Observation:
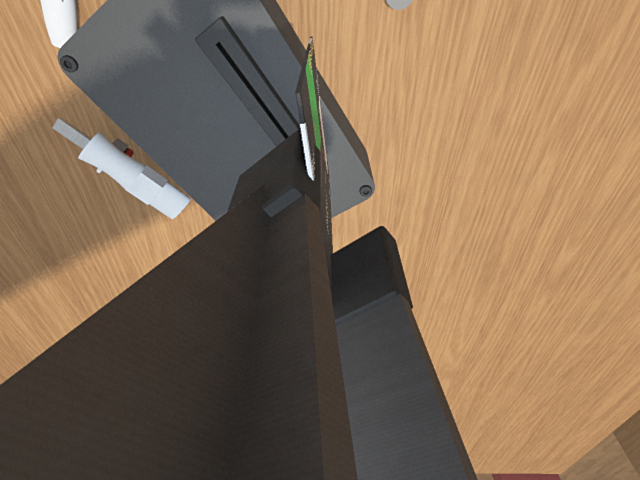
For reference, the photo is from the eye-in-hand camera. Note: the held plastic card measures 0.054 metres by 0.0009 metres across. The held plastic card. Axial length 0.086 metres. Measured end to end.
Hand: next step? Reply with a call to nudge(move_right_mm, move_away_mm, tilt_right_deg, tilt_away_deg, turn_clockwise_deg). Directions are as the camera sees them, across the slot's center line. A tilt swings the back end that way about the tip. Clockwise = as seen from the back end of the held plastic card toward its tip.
nudge(-23.2, 5.3, 1, 5, -26)
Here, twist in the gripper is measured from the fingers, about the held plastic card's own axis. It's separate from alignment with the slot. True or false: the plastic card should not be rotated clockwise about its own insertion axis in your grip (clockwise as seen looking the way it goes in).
True
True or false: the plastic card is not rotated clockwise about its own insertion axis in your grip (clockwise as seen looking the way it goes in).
False
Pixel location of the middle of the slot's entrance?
[263, 105]
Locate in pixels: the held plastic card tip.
[320, 114]
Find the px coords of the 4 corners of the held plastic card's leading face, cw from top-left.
[310, 40], [313, 40], [329, 174], [327, 175]
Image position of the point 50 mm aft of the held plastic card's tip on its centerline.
[320, 165]
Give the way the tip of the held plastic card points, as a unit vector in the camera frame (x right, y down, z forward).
[0.00, -0.57, 0.82]
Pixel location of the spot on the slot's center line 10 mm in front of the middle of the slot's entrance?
[260, 114]
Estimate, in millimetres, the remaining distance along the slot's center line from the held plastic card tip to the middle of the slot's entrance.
10.7 mm
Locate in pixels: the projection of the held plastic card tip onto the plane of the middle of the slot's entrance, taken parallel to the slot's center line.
[320, 105]
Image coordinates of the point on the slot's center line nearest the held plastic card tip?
[260, 115]
